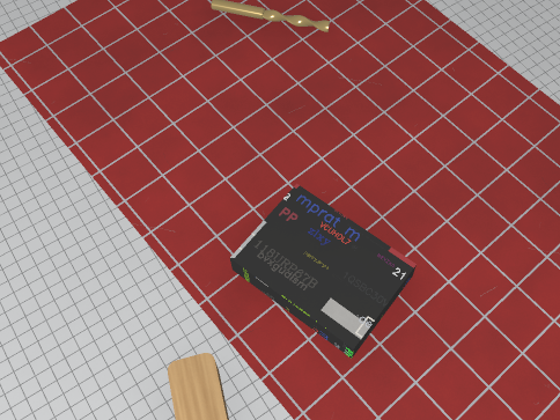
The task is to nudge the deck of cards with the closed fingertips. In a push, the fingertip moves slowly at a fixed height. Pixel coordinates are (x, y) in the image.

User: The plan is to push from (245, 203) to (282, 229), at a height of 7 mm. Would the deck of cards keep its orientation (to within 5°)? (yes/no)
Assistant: yes
